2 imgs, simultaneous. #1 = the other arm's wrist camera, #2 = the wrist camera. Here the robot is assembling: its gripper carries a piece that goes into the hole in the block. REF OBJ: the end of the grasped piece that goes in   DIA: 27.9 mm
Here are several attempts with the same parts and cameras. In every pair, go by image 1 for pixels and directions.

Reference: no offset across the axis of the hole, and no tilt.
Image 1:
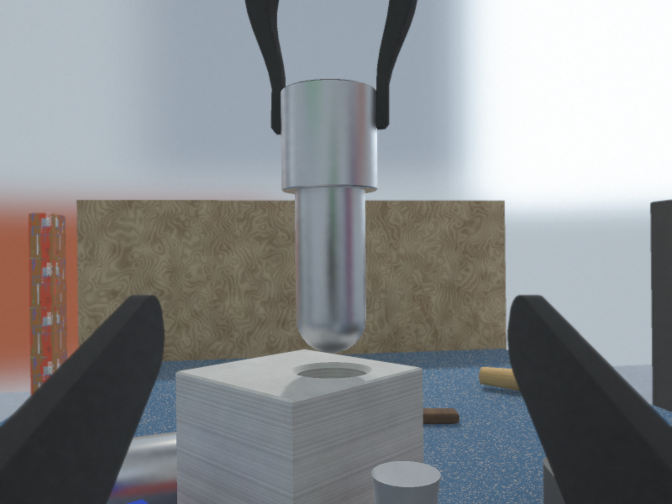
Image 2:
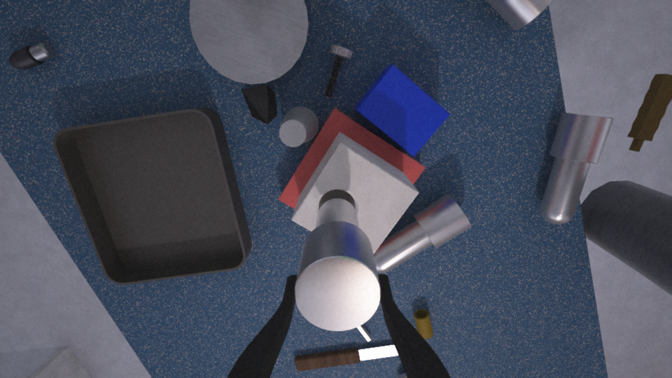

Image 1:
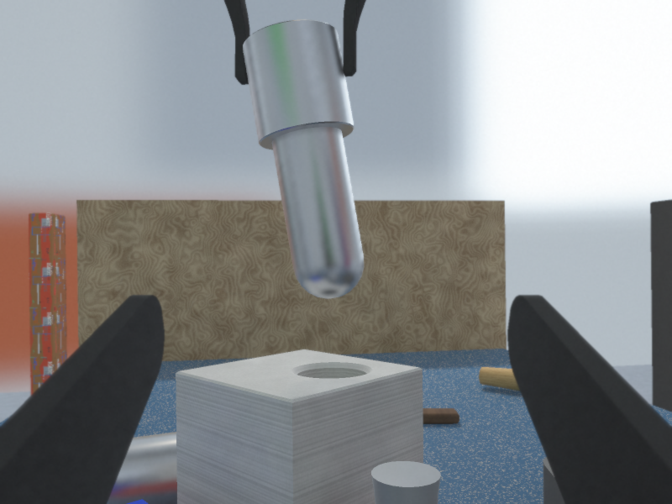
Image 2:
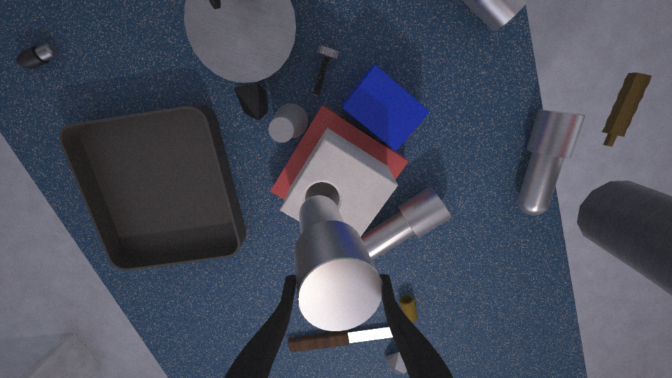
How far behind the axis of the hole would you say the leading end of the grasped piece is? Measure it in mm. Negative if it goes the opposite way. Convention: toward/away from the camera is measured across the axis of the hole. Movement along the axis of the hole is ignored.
-4
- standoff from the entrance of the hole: 29 mm

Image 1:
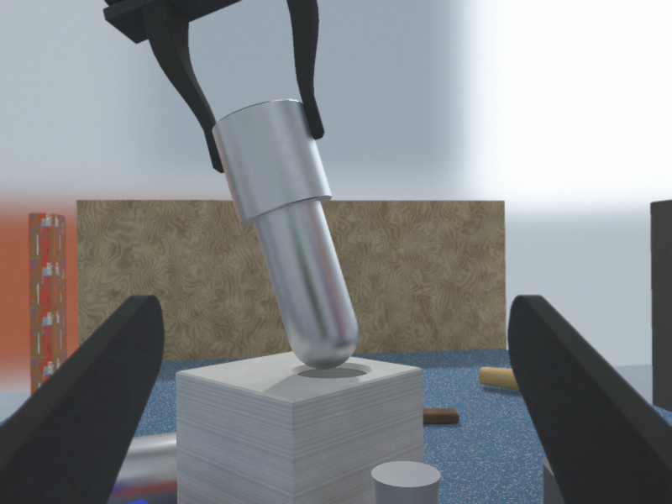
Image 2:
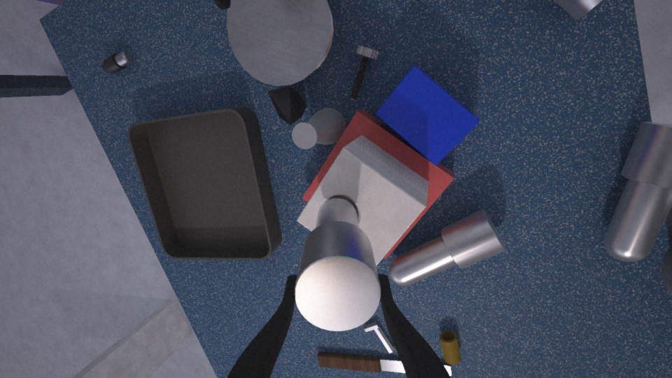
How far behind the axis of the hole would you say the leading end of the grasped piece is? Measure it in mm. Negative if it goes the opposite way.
-3
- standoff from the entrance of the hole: 2 mm
